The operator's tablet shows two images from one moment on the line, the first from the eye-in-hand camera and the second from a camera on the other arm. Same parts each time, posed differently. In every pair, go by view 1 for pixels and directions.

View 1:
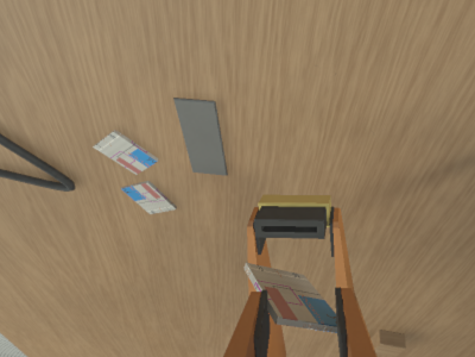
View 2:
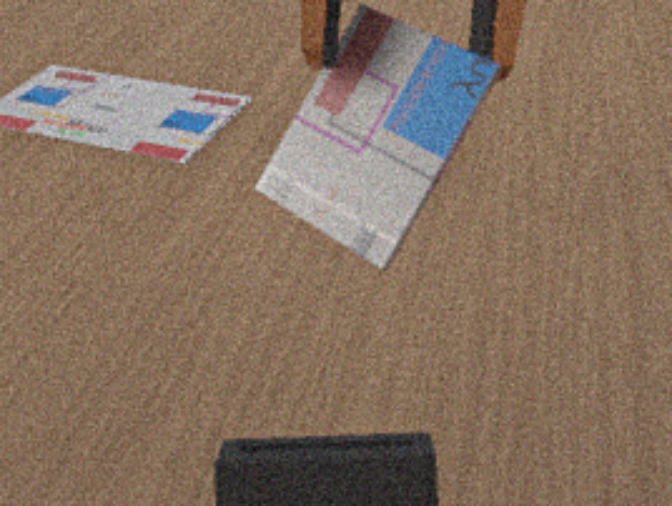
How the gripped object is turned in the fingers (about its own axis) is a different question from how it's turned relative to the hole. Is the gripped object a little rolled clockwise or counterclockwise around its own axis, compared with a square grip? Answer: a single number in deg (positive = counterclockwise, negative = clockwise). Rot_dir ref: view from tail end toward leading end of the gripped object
-27
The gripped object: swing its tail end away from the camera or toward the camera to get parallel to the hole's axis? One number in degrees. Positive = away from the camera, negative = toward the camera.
15
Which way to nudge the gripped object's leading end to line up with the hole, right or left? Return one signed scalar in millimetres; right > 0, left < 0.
-0.2
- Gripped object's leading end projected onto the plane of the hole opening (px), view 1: (289, 229)

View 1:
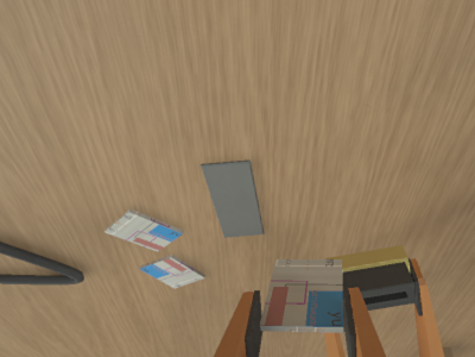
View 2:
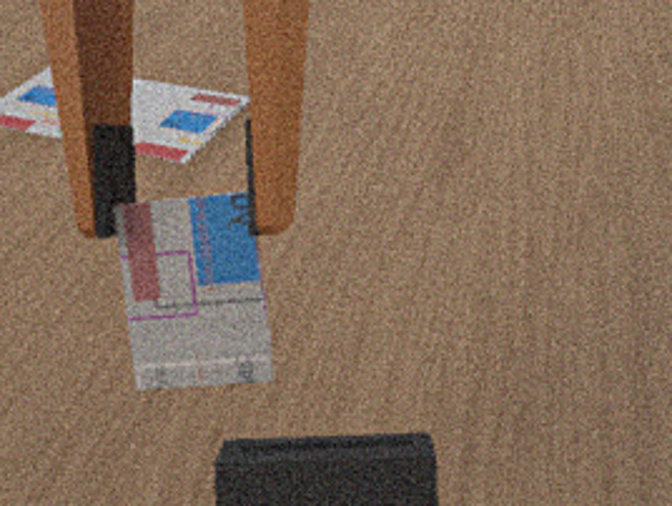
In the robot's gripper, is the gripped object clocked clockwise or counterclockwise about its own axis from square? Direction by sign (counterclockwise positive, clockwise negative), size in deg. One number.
0
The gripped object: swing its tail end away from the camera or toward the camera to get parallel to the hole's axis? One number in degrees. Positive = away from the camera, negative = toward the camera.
-2
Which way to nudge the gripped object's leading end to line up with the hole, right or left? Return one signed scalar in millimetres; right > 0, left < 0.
22.4
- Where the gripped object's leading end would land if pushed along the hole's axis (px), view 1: (308, 256)

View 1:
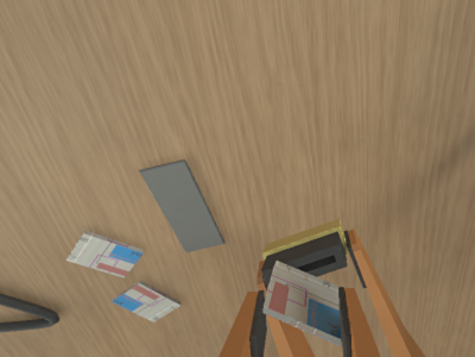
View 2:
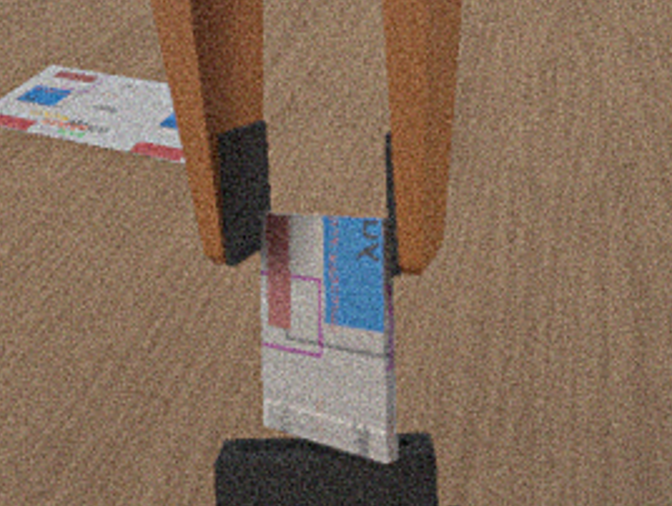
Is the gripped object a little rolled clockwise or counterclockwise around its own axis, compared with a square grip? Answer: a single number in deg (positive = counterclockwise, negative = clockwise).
-24
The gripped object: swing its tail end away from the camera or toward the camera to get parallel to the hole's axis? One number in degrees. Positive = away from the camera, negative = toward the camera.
1
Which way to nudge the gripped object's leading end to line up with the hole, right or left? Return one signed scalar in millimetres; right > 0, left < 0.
-1.1
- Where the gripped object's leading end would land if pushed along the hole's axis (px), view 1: (306, 274)

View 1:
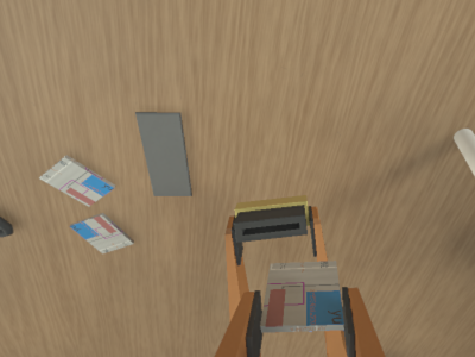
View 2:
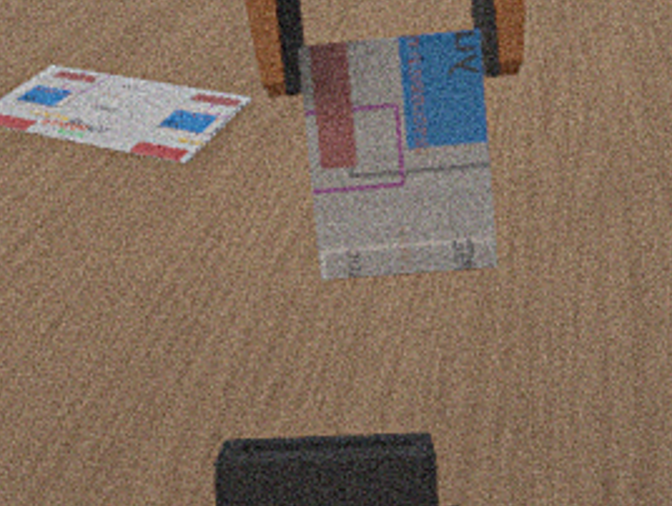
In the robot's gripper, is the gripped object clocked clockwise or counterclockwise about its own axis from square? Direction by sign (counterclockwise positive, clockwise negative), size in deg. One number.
0
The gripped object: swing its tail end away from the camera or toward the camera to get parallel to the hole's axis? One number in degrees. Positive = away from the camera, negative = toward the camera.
-6
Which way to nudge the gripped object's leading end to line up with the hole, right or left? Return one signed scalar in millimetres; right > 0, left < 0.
-13.1
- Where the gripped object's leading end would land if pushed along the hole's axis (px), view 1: (301, 237)

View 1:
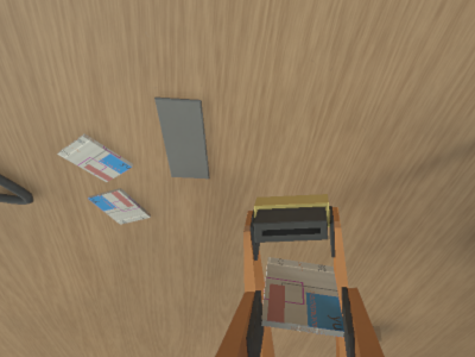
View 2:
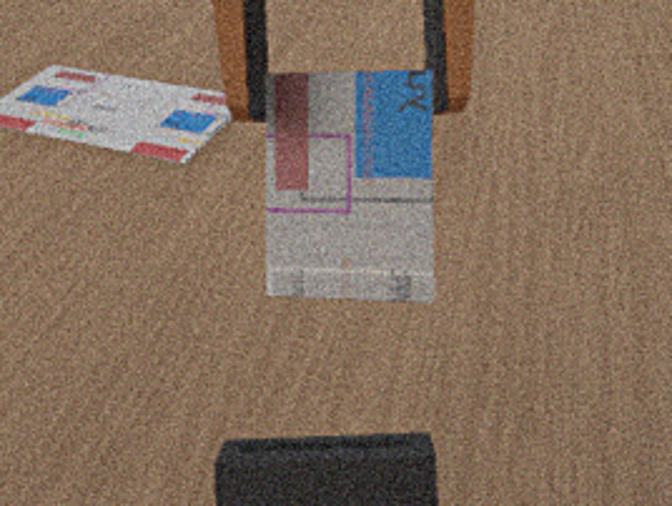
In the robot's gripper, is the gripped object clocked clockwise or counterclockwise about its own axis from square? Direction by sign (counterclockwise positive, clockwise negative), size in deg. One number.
-13
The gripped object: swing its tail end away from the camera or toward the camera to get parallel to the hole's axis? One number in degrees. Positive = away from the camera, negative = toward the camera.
0
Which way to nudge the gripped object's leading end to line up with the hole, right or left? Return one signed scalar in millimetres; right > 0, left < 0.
-4.3
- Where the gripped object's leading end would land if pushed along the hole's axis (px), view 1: (301, 234)

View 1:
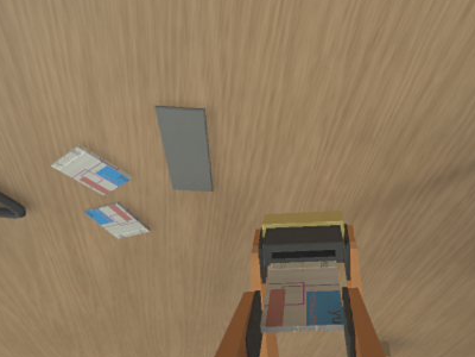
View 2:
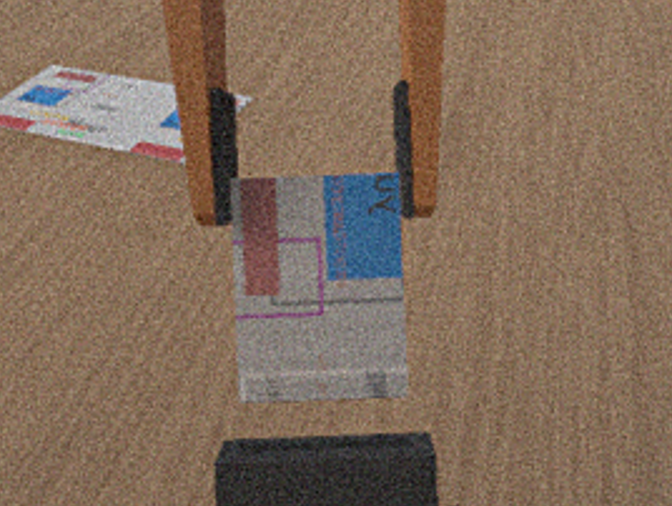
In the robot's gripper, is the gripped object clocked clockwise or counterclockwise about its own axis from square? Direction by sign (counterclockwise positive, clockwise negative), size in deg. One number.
0
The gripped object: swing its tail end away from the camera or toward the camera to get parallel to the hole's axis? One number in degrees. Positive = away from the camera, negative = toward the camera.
0
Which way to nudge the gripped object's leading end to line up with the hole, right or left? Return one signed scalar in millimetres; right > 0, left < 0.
0.0
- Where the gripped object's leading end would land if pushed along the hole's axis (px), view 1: (303, 254)
